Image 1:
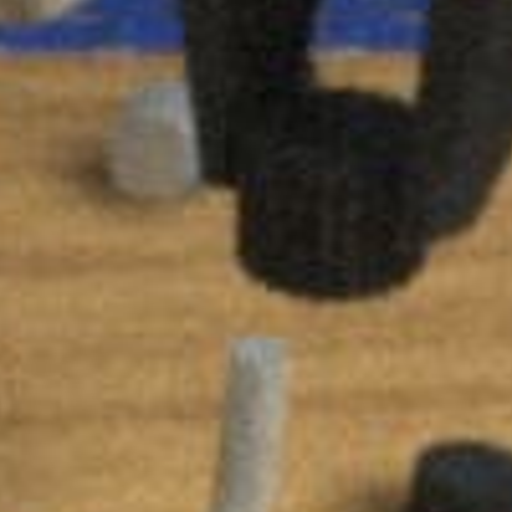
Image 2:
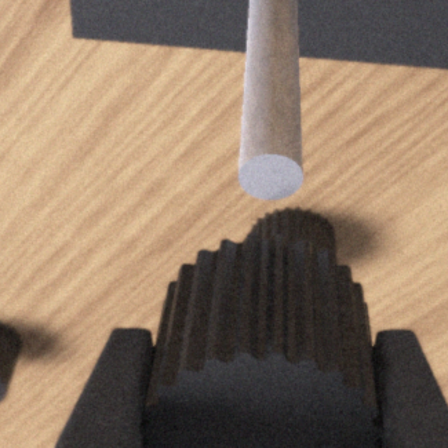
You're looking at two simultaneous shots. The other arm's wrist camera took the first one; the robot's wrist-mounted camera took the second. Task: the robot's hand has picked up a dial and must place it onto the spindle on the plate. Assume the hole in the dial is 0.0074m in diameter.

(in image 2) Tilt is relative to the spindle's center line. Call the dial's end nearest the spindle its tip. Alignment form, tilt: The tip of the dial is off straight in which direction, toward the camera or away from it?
The tip is off straight by 10° away from the camera.
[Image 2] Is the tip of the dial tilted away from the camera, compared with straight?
Yes
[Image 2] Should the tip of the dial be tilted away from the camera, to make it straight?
No
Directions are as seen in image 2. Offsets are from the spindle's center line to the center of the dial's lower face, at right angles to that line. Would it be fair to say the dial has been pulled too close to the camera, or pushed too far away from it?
pushed
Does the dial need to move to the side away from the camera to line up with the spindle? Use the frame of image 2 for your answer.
No
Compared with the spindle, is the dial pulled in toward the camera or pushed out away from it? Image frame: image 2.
Pushed out
